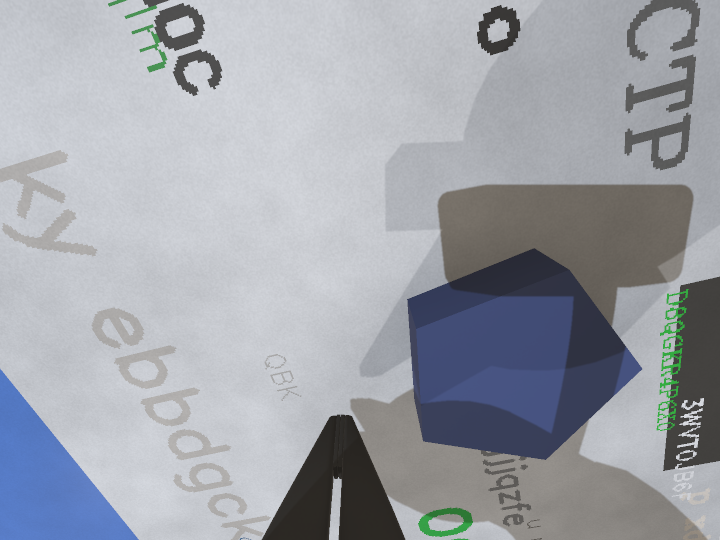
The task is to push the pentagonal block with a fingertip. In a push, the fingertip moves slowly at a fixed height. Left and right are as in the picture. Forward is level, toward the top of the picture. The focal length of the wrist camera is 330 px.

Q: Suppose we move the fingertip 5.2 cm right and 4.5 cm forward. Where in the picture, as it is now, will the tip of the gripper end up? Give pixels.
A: (507, 309)

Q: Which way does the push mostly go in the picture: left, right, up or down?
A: right

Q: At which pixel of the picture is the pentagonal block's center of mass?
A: (505, 361)

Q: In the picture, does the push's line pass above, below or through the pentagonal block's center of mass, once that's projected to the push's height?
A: Above it

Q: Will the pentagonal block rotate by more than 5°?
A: Yes.
